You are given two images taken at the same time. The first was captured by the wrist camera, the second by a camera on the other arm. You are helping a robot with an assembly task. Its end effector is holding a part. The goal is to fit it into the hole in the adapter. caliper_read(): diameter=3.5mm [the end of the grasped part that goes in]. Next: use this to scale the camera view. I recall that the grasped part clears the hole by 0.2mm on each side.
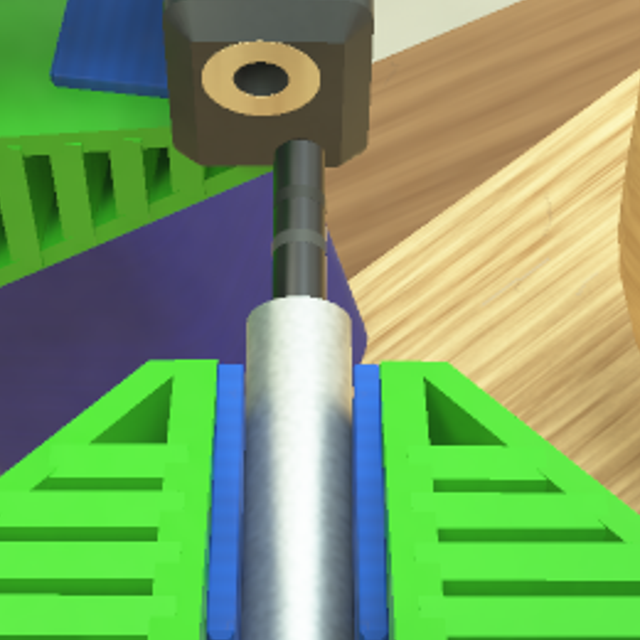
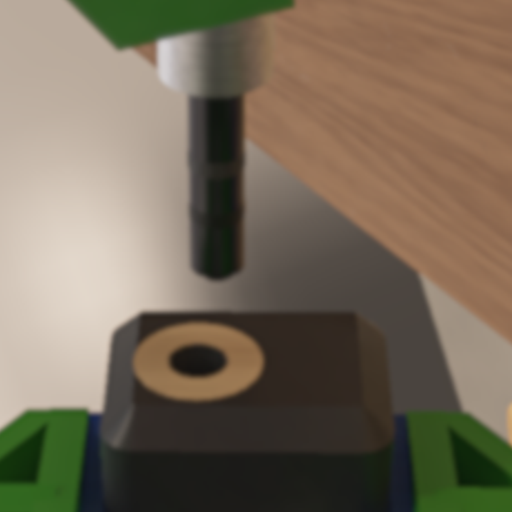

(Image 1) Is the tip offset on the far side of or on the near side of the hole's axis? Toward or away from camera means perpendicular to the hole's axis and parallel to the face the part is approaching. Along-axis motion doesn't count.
far side
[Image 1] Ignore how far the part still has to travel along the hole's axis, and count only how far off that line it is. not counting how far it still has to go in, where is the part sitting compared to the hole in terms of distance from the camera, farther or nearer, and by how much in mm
farther, 1 mm
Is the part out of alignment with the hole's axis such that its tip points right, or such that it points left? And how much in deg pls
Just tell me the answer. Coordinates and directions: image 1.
0 deg
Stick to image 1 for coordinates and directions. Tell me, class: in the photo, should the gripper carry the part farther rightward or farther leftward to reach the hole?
It should carry it farther leftward.
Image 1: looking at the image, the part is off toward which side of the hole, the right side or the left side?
the right side
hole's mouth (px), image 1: (261, 78)
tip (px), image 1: (299, 149)
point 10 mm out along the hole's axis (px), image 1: (259, 198)
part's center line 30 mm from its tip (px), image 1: (297, 548)
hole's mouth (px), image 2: (198, 361)
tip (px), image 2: (216, 270)
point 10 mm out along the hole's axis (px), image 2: (196, 226)
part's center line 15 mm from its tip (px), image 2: (216, 54)
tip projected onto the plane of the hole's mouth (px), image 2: (217, 337)
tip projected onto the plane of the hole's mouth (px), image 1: (299, 89)
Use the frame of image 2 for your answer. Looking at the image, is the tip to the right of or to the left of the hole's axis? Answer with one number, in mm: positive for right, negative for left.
+1
